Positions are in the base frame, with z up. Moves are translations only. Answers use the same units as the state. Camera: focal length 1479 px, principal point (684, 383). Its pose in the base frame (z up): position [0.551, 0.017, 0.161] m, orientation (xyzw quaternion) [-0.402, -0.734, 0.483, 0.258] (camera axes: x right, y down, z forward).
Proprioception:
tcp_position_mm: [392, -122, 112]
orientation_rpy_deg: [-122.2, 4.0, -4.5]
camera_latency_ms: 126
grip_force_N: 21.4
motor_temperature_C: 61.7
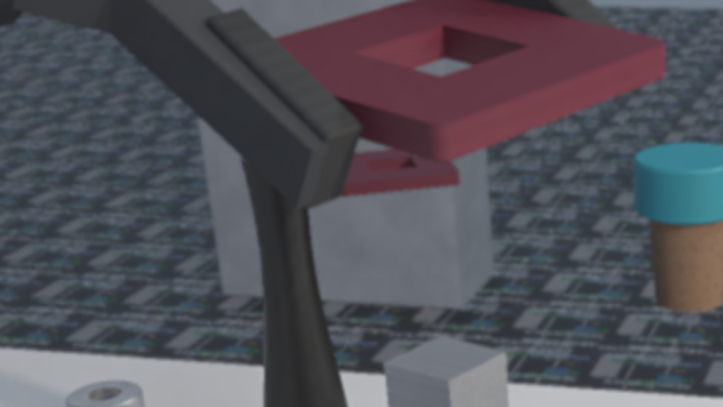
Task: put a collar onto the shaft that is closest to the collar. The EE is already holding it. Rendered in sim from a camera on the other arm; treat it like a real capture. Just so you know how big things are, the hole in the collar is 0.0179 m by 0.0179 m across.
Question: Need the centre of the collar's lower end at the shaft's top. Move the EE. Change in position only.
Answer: [3, -1, -42]
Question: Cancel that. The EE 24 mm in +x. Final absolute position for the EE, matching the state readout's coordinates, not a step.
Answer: [416, -122, 112]
